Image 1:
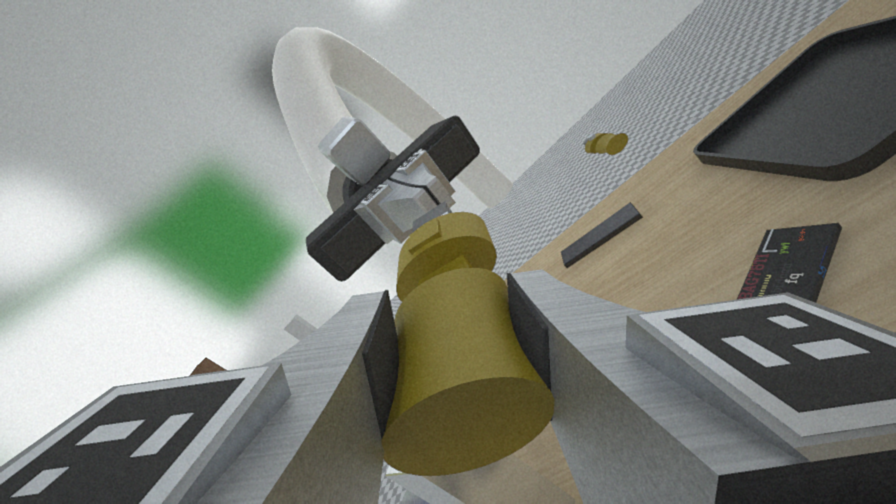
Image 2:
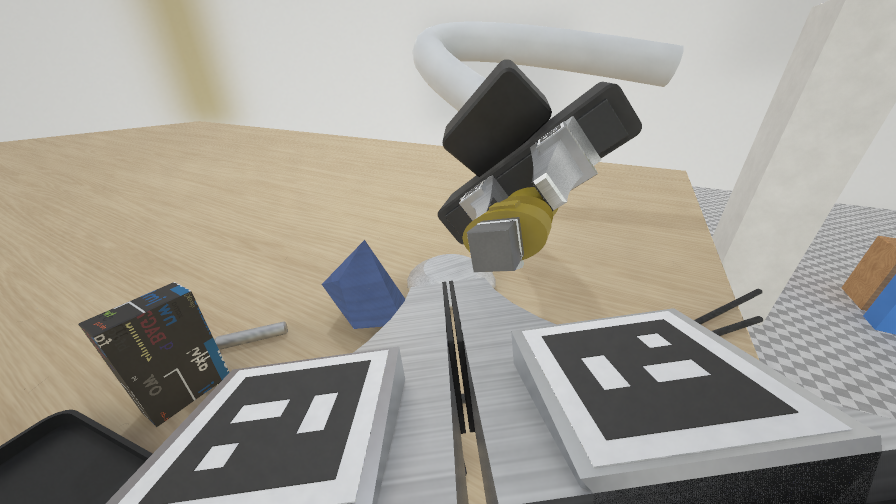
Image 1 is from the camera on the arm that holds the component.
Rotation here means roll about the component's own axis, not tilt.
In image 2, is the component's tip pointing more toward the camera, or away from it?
toward
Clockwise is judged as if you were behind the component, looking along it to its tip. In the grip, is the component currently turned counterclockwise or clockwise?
counterclockwise
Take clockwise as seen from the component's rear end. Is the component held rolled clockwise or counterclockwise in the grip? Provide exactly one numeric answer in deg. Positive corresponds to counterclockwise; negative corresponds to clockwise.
26
